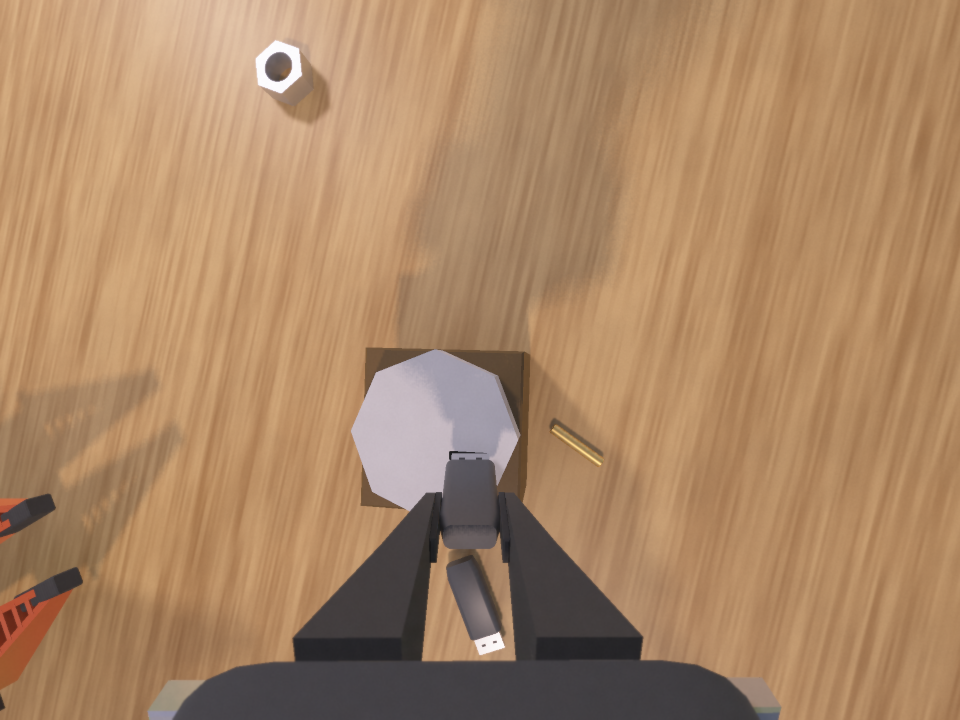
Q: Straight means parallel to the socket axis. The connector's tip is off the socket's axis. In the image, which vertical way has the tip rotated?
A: Up
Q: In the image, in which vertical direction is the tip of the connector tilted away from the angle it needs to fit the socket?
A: Up
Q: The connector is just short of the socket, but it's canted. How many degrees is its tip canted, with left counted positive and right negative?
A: +9°
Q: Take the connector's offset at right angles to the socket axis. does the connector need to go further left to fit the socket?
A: yes
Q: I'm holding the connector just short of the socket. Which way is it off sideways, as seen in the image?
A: Right.
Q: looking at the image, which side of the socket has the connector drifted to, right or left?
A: right
